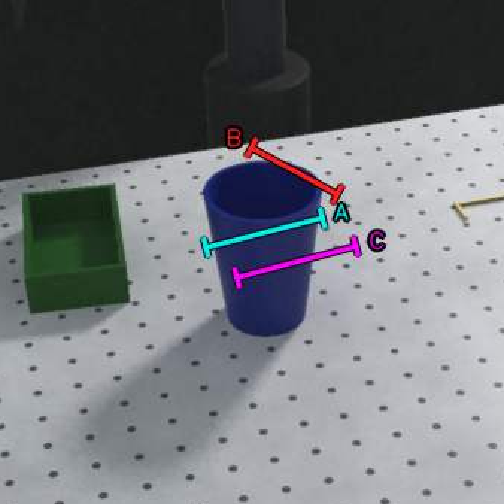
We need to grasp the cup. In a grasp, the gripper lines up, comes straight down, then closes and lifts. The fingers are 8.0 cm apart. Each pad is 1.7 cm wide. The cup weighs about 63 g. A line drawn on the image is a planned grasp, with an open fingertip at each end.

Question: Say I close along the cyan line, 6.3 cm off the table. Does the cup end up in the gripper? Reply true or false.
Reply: true
